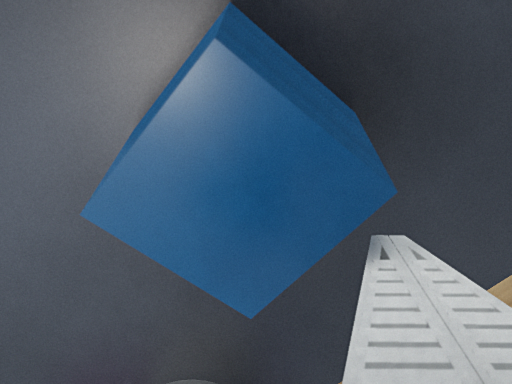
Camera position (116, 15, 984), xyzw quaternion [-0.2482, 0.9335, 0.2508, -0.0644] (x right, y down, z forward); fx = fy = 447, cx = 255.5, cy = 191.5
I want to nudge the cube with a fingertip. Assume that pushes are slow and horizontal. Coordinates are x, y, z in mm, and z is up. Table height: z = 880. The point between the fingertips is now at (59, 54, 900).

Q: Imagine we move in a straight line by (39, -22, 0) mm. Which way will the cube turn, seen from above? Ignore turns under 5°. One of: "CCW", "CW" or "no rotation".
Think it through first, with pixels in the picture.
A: The push goes from (385, 246) to (292, 83).
In the picture, it goes mostly up.
The center of mass is at (240, 155).
The push's line passes right of the center of mass.
Pushing up, right of the center of mass, turns it counterclockwise.
Answer: CCW

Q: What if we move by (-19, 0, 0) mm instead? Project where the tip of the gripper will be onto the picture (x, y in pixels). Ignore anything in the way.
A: (449, 278)
